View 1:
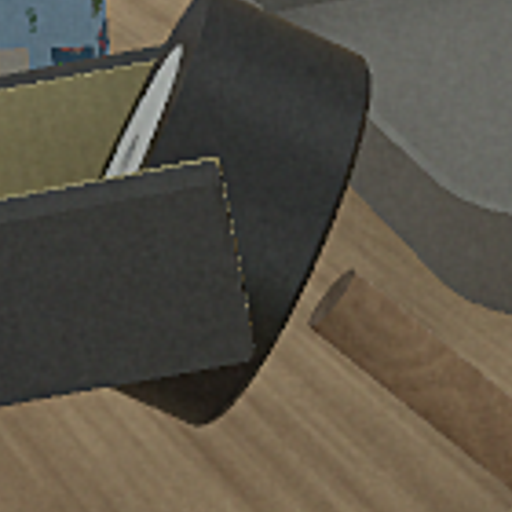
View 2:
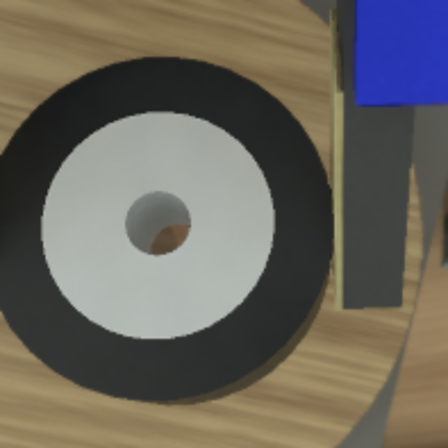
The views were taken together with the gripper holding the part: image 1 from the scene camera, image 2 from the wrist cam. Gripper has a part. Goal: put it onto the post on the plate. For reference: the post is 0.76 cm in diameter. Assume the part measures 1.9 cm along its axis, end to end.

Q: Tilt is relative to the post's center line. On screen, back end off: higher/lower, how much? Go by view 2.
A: Higher, 13°
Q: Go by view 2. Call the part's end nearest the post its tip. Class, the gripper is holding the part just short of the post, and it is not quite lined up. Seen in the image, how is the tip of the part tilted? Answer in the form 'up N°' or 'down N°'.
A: down 13°
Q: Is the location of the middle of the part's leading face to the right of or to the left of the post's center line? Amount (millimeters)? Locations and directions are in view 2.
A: right, 4.5 mm
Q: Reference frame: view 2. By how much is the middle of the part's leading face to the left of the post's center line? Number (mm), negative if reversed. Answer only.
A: -4.5
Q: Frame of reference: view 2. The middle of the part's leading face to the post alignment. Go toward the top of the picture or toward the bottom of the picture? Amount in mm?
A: up, 0.4 mm
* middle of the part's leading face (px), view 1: (282, 240)
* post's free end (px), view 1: (331, 297)
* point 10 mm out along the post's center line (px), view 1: (257, 238)
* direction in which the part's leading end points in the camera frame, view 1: [0.90, 0.43, 0.08]
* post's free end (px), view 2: (151, 246)
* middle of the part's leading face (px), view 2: (179, 251)
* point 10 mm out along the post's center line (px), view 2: (145, 249)
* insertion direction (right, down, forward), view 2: [-0.08, -0.04, 1.00]
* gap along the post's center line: 7.1 mm
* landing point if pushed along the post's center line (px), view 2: (181, 249)
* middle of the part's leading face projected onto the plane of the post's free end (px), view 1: (333, 281)
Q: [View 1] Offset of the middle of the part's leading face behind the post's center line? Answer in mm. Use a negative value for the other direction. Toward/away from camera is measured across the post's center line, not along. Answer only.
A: 4.3
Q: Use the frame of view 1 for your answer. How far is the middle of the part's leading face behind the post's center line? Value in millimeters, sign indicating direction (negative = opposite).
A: 4.3
